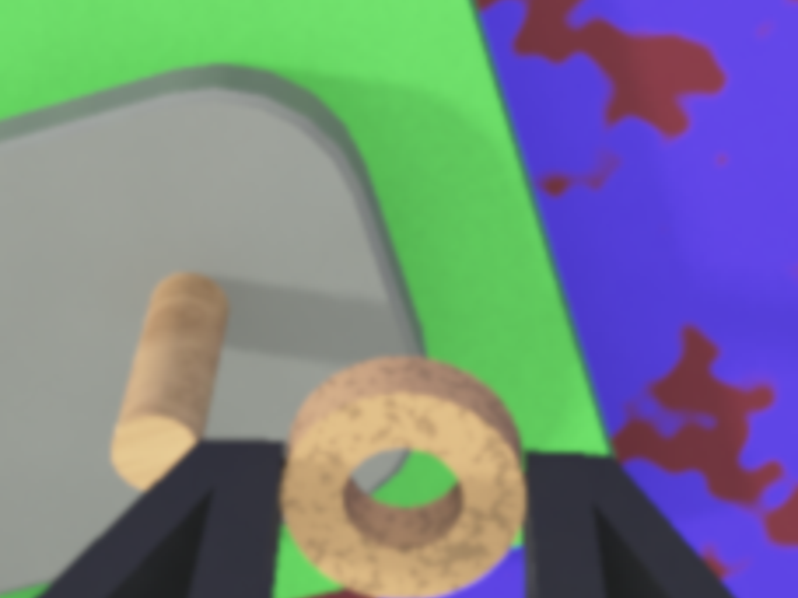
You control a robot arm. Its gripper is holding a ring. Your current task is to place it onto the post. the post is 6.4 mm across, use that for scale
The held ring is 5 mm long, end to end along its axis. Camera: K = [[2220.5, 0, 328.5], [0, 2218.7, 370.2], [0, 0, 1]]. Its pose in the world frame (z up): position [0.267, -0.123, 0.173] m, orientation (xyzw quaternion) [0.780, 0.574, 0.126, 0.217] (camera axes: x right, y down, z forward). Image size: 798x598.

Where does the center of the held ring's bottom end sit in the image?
(404, 457)
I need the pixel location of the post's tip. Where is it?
(155, 454)
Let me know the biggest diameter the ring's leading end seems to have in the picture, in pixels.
236 px
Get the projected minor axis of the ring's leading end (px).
200 px
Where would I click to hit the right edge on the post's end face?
(199, 460)
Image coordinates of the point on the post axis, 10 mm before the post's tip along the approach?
(137, 530)
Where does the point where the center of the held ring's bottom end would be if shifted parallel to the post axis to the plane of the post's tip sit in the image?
(412, 286)
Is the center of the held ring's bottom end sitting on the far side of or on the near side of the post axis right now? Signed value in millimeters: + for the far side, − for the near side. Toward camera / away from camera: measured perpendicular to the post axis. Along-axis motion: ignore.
-16.4
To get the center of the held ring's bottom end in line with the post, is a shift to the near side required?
no
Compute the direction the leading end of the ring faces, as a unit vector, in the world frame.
[0.00, 0.00, -1.00]
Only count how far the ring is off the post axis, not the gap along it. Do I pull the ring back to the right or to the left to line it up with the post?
left
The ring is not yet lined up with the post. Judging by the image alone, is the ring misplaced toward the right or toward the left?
Toward the right
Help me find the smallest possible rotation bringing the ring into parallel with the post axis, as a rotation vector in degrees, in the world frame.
[0, 0, 0]
